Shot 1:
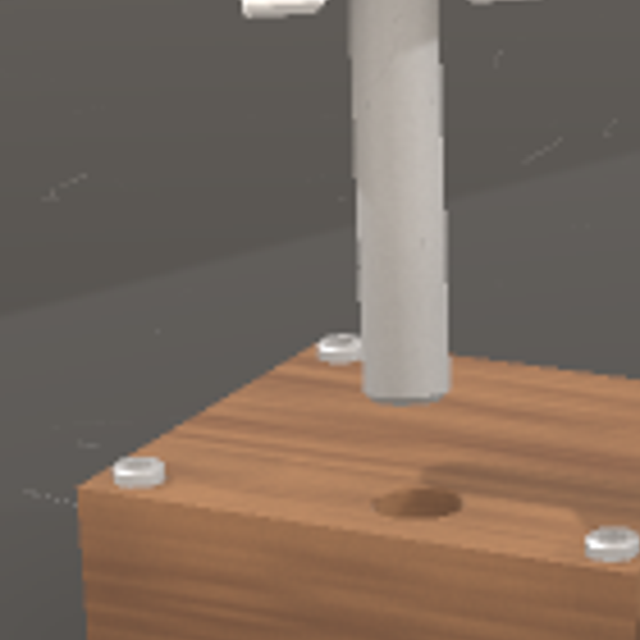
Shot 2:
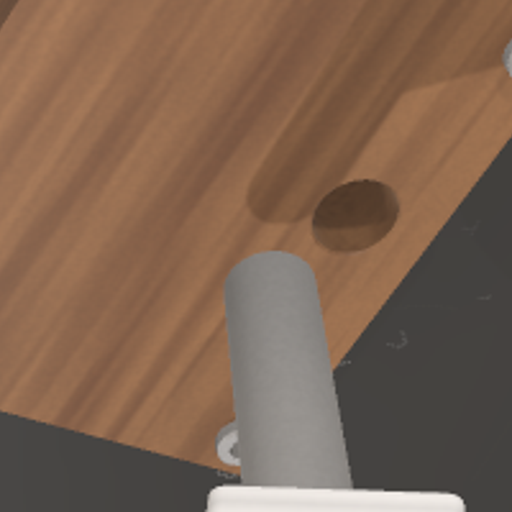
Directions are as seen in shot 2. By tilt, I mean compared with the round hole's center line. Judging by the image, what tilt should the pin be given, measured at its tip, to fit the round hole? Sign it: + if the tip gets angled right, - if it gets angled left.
-7°
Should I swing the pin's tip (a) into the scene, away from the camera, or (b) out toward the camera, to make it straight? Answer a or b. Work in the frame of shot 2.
b
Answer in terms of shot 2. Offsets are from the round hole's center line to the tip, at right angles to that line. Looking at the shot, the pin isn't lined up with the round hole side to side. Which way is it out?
Left
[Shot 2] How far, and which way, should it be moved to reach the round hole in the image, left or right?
12.1 mm right
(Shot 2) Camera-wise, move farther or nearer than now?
Farther
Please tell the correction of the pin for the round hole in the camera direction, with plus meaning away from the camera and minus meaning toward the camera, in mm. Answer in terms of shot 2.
+3.9 mm
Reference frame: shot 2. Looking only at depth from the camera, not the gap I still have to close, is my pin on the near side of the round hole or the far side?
It's on the near side.
